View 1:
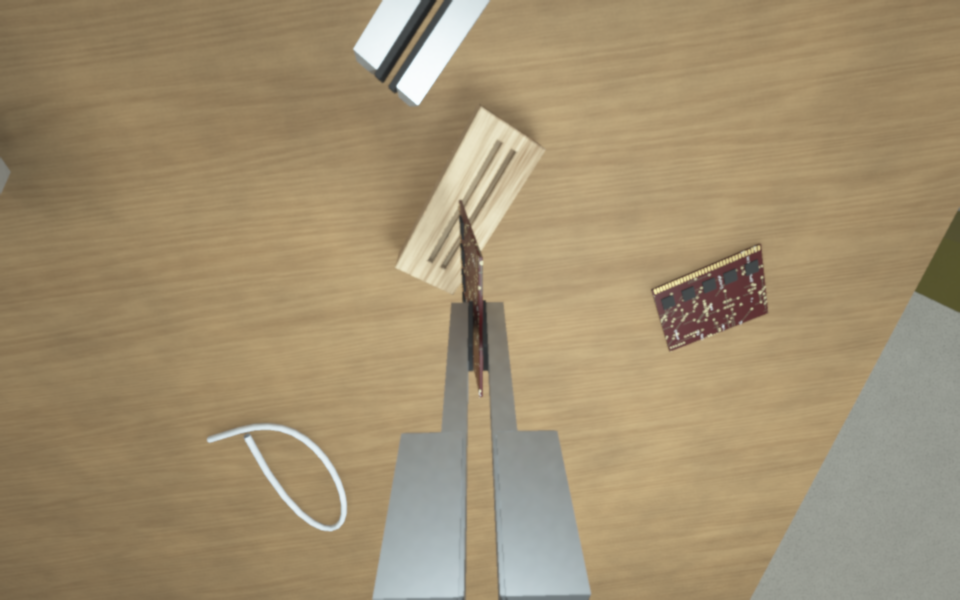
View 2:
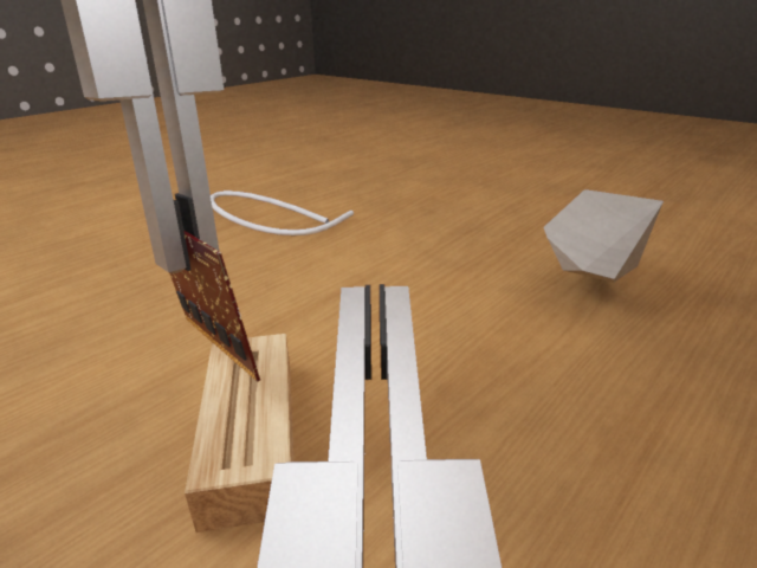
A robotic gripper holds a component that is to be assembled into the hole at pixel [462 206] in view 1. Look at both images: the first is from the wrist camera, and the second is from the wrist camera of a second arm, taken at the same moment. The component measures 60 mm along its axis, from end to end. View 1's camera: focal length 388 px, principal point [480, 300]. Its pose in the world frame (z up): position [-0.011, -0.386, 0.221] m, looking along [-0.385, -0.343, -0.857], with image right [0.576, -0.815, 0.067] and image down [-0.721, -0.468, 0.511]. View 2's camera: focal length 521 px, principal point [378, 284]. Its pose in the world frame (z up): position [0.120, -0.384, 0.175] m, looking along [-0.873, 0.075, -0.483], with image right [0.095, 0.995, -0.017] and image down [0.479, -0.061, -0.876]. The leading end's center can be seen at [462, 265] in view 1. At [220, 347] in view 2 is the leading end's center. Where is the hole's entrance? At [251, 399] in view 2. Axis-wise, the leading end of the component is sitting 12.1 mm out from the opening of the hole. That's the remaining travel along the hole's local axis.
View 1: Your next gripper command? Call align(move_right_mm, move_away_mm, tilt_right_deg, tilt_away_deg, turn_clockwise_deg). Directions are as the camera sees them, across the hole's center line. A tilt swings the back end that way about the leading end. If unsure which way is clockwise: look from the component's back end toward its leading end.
align(2.3, -28.1, -5, -3, 32)
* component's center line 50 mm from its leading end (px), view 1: [477, 321]
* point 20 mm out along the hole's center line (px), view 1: [463, 219]
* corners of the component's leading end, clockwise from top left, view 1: [458, 202], [461, 202], [465, 317], [462, 317]
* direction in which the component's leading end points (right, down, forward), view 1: [-0.16, -0.55, 0.82]
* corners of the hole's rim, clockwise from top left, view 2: [251, 350], [258, 350], [252, 464], [243, 465]
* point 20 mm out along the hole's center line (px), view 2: [245, 362]
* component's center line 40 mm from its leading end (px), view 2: [194, 272]
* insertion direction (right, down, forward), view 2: [0.02, 0.88, 0.48]
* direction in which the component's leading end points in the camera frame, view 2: [0.12, 0.86, 0.50]
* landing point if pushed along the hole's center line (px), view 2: [224, 368]
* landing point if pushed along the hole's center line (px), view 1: [461, 255]
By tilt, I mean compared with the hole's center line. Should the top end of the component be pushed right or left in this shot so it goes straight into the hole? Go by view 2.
Right.
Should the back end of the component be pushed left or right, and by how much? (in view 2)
Right, 6°
